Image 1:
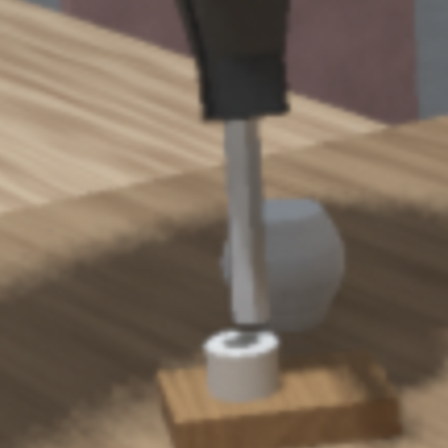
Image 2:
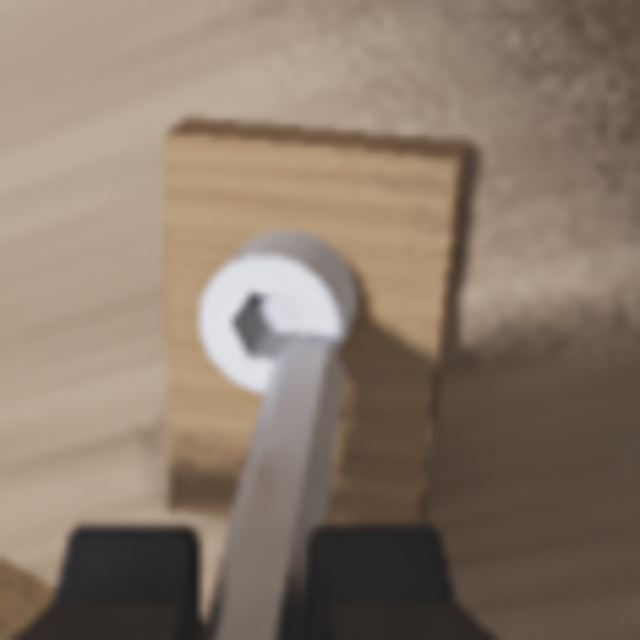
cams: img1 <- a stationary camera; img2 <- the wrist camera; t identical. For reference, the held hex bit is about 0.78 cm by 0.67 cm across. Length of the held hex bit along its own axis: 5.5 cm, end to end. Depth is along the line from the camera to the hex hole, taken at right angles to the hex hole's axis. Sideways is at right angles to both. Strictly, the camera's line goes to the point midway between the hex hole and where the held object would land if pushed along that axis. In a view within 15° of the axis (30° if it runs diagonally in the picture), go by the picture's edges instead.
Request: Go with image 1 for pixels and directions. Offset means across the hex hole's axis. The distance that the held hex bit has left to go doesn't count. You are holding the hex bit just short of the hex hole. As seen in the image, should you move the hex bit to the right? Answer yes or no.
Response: No

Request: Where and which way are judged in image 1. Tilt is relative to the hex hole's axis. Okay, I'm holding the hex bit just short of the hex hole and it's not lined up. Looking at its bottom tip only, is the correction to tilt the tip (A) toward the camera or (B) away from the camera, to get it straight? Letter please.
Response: B

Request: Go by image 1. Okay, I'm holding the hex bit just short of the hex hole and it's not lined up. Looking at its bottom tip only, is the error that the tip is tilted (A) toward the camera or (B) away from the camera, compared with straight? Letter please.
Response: A

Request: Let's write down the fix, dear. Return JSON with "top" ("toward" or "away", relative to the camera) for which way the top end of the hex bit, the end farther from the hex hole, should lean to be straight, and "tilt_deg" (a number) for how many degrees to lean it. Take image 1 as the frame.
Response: {"top": "toward", "tilt_deg": 7}

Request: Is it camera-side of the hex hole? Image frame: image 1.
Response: No.
